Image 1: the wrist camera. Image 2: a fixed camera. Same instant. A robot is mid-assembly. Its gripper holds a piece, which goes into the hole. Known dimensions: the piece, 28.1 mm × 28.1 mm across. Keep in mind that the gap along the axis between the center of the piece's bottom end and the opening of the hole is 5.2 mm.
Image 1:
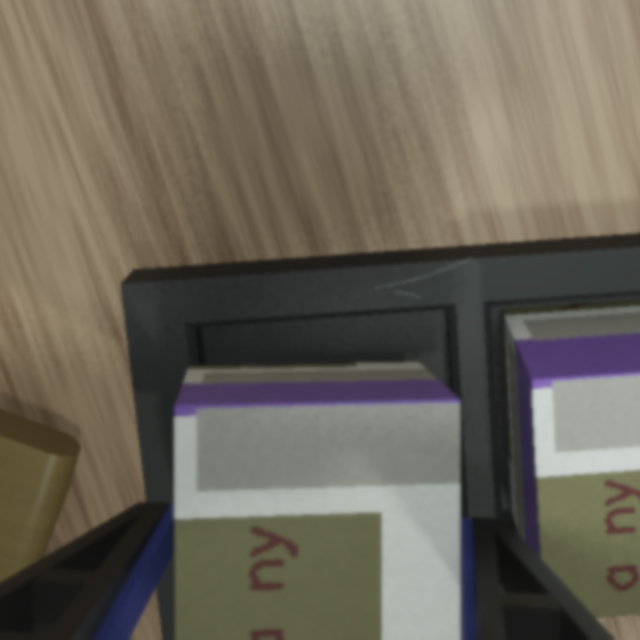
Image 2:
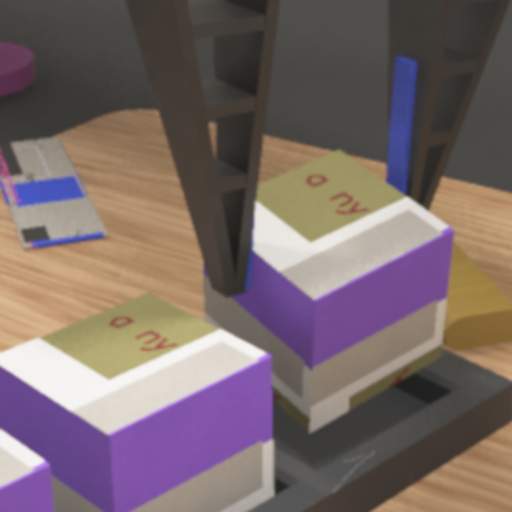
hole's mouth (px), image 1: (331, 441)
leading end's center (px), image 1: (305, 478)
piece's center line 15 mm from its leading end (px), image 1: (312, 512)
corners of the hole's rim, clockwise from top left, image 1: (193, 330), (448, 311), (462, 547), (218, 565)
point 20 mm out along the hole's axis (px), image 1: (325, 514)
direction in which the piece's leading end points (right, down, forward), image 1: [-0.12, 0.01, 0.99]
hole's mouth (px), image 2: (318, 387)
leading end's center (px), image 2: (322, 347)
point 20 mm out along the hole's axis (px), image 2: (318, 279)
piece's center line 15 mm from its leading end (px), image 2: (325, 278)
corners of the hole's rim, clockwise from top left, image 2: (183, 388), (320, 322), (453, 386), (316, 465)
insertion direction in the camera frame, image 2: [-0.01, 0.94, 0.35]
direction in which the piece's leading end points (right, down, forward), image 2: [-0.06, 0.84, 0.54]
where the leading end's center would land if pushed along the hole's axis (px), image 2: (322, 374)
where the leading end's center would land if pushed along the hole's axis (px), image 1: (307, 461)
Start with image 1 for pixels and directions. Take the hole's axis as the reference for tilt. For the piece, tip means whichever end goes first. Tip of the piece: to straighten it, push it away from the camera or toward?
Toward
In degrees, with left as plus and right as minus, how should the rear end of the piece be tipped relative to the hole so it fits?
+5.0°
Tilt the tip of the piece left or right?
Right
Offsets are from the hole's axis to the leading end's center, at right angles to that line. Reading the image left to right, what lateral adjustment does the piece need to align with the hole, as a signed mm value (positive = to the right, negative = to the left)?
+2.7 mm
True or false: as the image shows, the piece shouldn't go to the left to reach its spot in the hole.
True
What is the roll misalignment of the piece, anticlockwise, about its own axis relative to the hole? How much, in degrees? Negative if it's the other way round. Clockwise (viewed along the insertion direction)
-4.8
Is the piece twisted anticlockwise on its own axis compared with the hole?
no
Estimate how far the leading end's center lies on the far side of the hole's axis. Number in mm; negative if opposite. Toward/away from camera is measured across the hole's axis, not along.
3.0
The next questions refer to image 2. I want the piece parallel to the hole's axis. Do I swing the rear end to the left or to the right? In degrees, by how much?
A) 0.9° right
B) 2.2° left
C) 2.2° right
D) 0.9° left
B
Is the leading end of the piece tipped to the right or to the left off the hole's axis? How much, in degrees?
2.2° left
